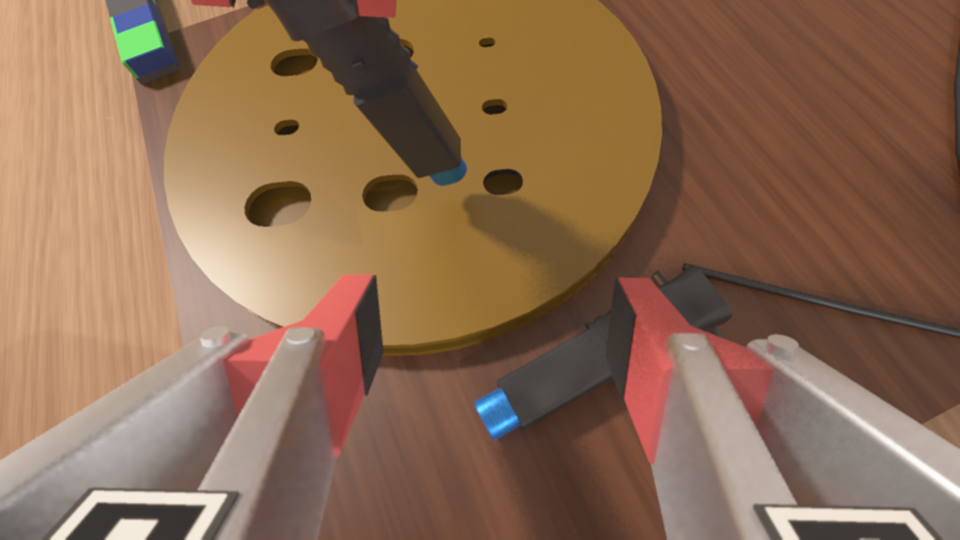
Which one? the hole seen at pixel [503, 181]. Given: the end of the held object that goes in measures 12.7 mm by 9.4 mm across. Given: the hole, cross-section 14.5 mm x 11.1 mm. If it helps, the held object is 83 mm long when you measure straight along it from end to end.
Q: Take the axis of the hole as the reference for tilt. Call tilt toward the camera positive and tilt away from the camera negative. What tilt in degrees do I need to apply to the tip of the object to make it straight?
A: -2°

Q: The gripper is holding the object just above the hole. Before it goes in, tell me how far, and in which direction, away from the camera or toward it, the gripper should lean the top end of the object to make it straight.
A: 2 degrees, toward the camera

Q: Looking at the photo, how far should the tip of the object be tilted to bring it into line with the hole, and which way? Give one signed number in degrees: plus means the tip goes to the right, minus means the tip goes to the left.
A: -18°

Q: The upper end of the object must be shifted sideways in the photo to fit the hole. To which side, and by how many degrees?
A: Right, 18°

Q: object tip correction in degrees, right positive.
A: -18

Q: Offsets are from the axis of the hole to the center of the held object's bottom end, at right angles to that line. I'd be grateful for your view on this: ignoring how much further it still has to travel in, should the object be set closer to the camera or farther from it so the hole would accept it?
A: farther

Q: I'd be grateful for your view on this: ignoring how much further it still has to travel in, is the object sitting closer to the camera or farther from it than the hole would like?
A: closer

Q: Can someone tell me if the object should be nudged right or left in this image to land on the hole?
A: It should be nudged right.

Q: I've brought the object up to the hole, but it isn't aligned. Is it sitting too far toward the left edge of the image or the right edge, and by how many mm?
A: The left edge, 17.8 mm
